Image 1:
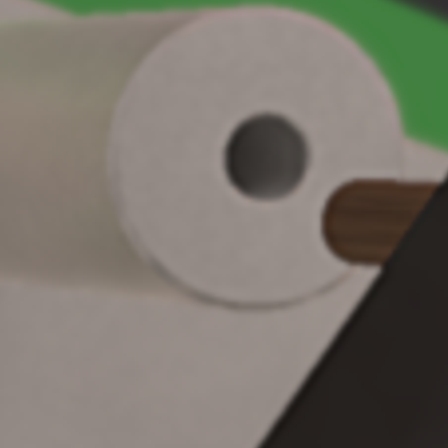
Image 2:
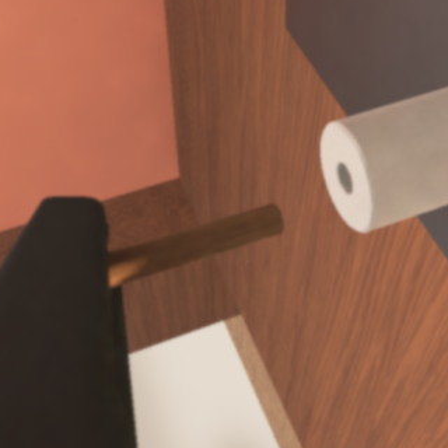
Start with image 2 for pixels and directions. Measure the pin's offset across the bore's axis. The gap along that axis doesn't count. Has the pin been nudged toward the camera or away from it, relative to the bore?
Toward it
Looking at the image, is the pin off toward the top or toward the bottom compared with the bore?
It's off toward the bottom of the image.
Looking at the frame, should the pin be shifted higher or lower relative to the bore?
Higher
